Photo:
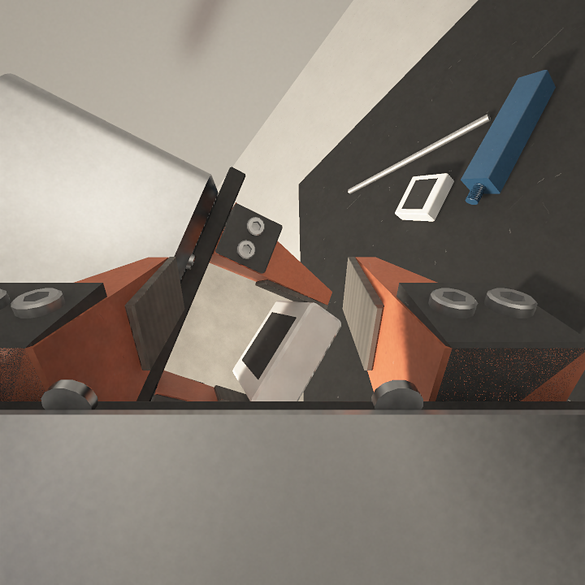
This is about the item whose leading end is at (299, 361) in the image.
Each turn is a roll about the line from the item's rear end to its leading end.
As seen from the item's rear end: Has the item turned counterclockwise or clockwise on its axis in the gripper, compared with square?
Counterclockwise

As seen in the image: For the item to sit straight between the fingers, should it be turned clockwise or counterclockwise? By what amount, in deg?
12° counterclockwise
